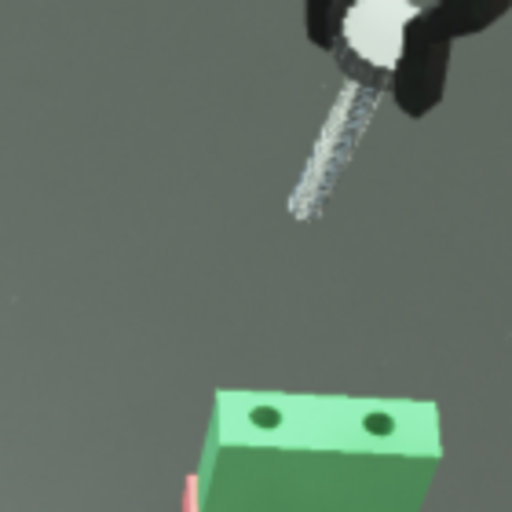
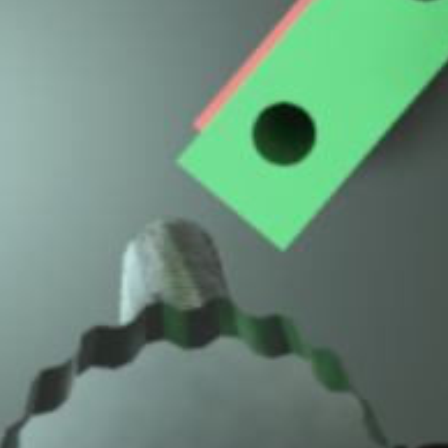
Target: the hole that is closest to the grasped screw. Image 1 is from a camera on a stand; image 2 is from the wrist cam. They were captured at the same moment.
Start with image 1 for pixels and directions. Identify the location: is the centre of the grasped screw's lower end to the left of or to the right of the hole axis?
left
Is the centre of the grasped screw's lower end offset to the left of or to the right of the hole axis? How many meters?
0.0052 m left
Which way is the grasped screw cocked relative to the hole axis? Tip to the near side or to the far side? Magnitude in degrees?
6.1° to the far side
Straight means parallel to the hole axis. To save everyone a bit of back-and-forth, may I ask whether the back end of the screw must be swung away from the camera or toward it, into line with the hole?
Away
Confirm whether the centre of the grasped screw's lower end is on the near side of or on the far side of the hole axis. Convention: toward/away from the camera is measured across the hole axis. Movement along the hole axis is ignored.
far side
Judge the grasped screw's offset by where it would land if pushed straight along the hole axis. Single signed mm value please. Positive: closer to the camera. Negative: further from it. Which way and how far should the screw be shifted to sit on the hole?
2.4
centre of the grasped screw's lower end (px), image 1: [305, 208]
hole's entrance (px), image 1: [266, 417]
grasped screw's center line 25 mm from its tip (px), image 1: [336, 144]
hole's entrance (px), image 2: [284, 134]
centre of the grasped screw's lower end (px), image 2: [172, 264]
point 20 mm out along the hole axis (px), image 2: [274, 155]
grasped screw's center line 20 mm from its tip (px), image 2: [177, 320]
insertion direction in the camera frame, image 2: [0.00, -0.07, 1.00]
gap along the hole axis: 0.0786 m
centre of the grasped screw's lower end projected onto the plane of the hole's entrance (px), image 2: [248, 141]
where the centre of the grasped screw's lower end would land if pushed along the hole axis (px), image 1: [251, 408]
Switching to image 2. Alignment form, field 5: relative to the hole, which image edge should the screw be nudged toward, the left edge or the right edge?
Right edge
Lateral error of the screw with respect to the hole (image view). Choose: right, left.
Left
